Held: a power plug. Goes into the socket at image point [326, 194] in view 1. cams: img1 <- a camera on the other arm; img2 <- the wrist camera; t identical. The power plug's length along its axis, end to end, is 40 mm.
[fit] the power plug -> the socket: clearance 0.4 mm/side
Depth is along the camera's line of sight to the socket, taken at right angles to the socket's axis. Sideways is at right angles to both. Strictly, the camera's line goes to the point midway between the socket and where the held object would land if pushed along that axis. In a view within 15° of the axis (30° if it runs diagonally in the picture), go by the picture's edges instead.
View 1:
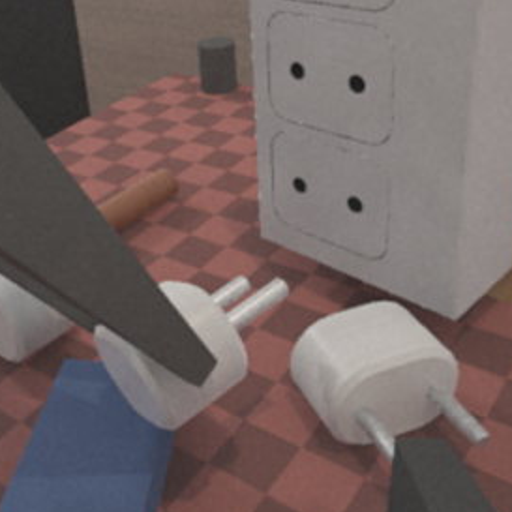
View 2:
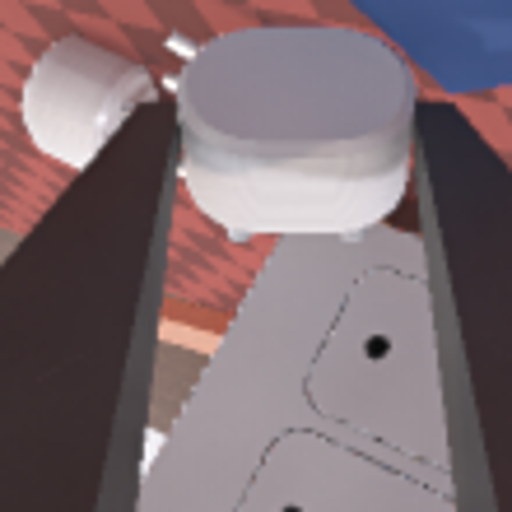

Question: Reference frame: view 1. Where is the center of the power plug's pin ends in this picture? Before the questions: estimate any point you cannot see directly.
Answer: (264, 283)

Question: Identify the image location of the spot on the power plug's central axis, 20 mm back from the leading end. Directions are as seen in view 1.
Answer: (197, 330)

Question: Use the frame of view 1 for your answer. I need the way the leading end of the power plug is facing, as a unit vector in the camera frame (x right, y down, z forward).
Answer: [0.81, -0.48, 0.34]

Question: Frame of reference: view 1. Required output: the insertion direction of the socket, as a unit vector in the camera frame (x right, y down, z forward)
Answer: [0.74, -0.36, 0.57]

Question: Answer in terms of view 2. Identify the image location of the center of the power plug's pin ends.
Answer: (296, 233)

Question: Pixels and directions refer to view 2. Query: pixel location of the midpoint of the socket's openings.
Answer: (420, 365)

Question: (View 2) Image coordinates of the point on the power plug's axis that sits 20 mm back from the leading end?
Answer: (296, 162)

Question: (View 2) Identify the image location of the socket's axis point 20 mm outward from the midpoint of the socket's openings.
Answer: (401, 323)

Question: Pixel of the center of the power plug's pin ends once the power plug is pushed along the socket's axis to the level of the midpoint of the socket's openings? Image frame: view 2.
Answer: (353, 338)

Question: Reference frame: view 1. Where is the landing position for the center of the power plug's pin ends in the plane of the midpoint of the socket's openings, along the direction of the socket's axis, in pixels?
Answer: (371, 209)

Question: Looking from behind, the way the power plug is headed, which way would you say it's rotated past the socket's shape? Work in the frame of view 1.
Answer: Counterclockwise.

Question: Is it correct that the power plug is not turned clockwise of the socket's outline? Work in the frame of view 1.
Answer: Yes

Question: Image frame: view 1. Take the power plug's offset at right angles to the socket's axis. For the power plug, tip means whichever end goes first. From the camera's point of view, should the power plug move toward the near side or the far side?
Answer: Toward the far side.

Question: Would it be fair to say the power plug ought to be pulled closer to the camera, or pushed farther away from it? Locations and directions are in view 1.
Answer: pushed

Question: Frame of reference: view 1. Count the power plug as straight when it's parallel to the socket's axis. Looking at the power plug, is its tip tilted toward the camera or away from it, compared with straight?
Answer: toward

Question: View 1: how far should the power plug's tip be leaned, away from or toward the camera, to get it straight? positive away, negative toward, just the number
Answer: +15°

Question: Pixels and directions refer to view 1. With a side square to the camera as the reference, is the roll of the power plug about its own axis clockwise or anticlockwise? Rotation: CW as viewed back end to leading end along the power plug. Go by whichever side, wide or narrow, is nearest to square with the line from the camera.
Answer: Clockwise

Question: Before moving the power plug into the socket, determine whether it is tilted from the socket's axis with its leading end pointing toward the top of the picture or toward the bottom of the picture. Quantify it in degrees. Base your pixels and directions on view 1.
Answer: 1° up
